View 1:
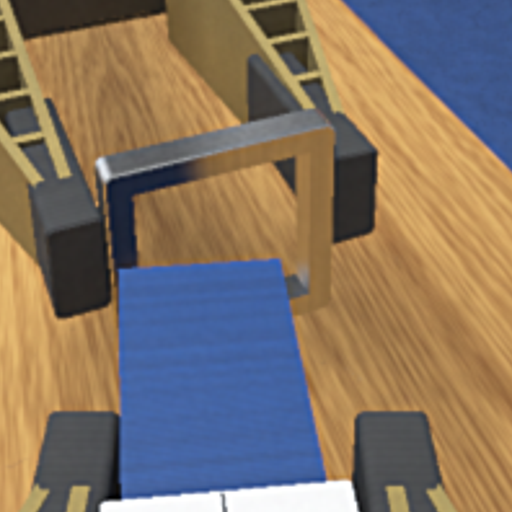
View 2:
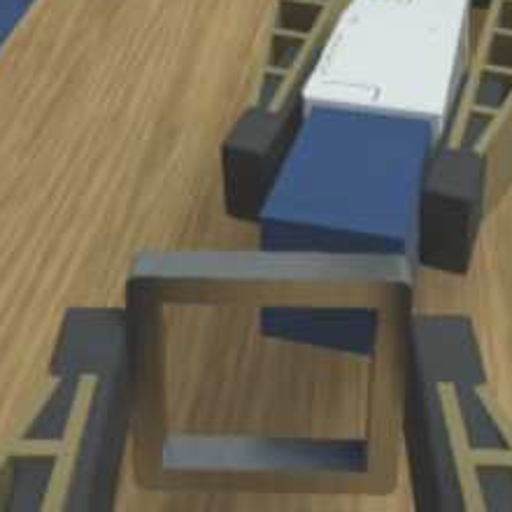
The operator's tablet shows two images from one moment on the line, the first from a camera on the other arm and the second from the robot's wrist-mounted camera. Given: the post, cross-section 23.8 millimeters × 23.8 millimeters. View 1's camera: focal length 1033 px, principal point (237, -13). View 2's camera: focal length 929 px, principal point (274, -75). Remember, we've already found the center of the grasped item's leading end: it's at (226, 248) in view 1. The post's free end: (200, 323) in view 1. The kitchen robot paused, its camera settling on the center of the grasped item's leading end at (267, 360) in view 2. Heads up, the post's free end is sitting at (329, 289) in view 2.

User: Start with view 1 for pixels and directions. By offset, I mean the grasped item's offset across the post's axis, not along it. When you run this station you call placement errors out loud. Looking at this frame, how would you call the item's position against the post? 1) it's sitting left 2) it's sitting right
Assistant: 2
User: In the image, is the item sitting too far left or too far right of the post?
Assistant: Right
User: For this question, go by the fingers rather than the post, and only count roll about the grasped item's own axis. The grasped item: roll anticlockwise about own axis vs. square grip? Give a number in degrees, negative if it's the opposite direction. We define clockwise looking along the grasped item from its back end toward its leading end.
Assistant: 0
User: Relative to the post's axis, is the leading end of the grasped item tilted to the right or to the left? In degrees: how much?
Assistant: 15° right
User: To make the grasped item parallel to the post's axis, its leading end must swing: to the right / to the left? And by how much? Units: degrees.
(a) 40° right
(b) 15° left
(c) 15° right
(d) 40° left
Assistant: b
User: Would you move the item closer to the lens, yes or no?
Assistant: Yes
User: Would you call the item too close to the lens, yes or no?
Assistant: No
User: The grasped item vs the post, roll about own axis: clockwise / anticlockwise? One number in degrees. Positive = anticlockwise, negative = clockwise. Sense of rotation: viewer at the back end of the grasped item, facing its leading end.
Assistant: -2
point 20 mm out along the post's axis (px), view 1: (190, 235)
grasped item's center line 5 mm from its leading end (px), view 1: (216, 230)
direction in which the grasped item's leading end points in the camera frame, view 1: [0.36, 0.40, -0.84]
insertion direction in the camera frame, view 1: [0.11, 0.46, -0.88]
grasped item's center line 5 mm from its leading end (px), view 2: (266, 386)
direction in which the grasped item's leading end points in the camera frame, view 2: [0.01, -0.34, 0.94]
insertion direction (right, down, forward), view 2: [0.26, -0.29, 0.92]
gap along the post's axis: 17 mm
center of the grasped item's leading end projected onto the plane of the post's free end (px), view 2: (295, 286)
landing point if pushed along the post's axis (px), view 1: (238, 324)
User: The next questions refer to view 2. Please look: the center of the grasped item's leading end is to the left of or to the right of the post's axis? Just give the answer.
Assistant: left
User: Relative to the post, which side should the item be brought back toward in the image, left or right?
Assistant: Right
